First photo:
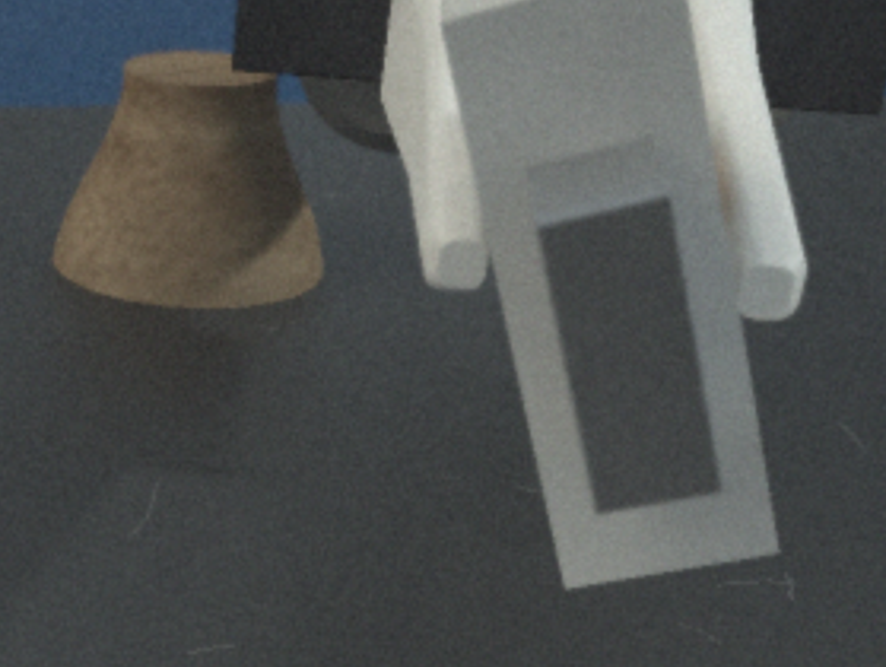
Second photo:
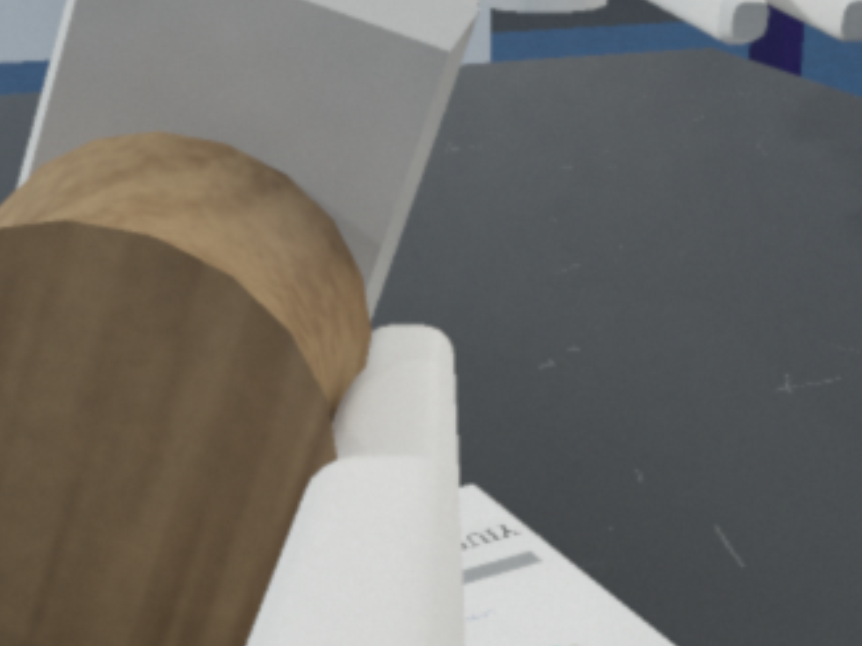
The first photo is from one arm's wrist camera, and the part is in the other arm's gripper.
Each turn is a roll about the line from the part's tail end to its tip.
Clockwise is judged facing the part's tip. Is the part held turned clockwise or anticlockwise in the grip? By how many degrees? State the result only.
Anticlockwise, 19.7°
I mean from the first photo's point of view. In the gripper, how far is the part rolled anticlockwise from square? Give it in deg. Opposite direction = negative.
+19.7
